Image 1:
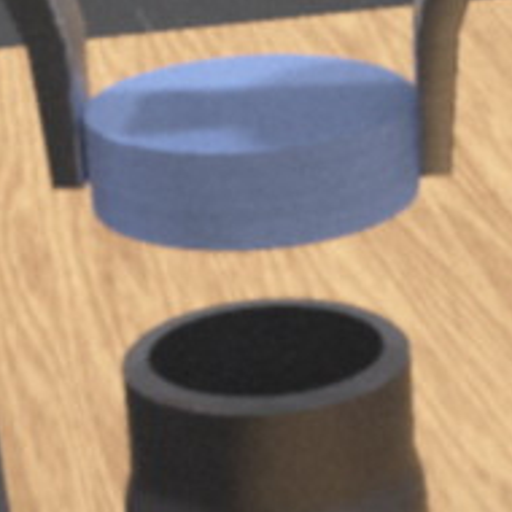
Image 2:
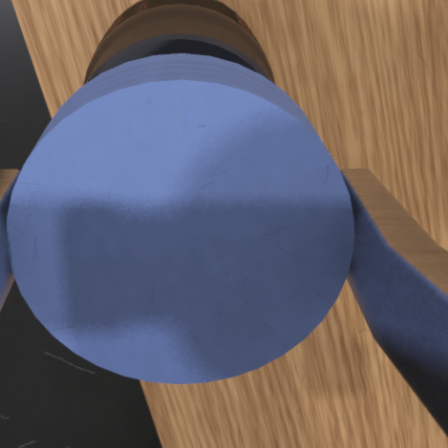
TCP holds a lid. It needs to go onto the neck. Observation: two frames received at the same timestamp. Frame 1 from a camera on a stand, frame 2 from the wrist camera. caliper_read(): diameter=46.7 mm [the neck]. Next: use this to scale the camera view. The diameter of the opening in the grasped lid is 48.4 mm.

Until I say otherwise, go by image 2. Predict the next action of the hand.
It's lined up and straight, so guide it straight on.
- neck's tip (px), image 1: (265, 349)
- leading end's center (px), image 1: (255, 194)
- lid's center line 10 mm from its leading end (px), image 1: (251, 133)
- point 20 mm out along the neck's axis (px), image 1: (258, 232)
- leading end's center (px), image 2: (179, 197)
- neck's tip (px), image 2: (179, 140)
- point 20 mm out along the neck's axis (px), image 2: (179, 181)
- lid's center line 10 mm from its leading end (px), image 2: (179, 227)
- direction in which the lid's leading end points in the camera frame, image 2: [0.01, -0.32, 0.95]
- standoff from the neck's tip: 26.4 mm
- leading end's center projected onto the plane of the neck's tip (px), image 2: (179, 140)
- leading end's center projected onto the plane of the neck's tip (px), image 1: (266, 349)
